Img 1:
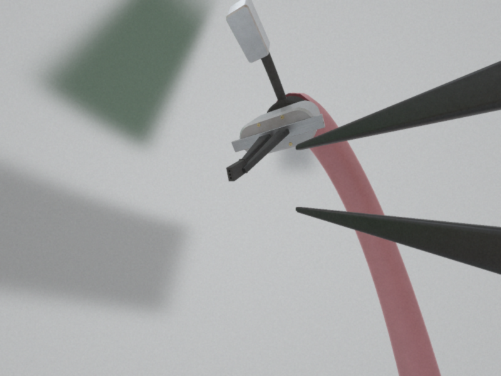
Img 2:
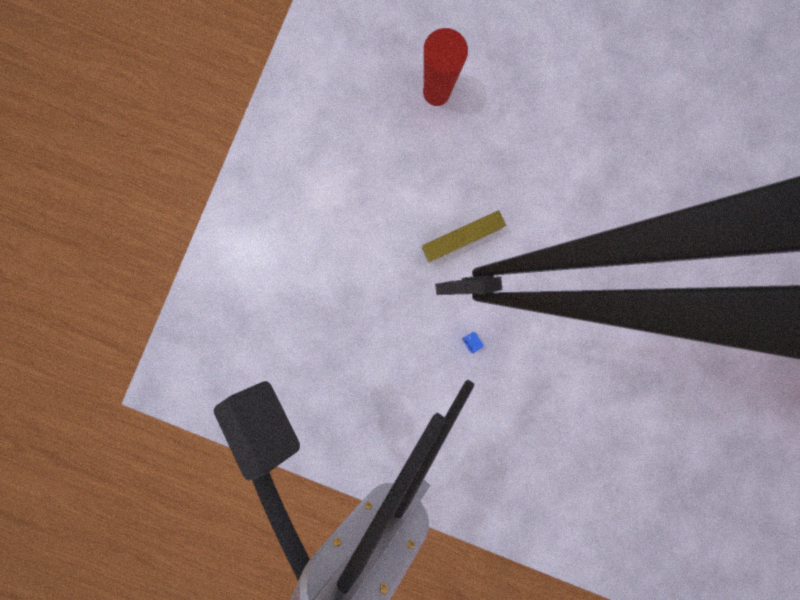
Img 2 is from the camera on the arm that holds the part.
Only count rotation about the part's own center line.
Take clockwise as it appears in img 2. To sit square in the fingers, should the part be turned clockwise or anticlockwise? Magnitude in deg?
9.0° clockwise
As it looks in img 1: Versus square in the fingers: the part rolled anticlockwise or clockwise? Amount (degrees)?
9.0° clockwise
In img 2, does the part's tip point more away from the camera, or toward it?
Away
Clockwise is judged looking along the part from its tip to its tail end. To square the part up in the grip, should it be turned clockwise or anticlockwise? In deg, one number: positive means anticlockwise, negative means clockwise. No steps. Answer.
9.0
